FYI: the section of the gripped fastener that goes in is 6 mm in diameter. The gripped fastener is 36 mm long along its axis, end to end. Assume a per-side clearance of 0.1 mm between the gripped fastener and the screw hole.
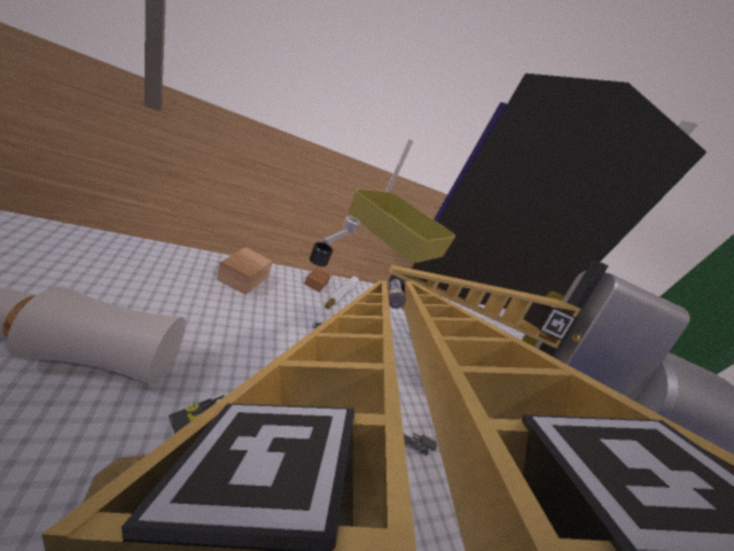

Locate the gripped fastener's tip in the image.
(395, 284)
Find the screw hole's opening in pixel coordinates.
(398, 288)
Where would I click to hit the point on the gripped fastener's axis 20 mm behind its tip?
(395, 292)
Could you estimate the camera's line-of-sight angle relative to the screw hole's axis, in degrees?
13
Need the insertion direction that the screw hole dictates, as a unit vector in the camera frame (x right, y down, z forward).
[0.06, -0.17, 0.98]
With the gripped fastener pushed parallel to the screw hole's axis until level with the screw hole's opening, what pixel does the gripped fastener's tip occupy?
(395, 283)
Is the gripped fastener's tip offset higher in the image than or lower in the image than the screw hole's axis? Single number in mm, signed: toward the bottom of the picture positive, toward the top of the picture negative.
-3.6
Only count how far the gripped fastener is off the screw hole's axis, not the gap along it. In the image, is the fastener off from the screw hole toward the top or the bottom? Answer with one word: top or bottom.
top
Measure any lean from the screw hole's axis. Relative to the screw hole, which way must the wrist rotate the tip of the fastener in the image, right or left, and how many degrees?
Left, 2 degrees
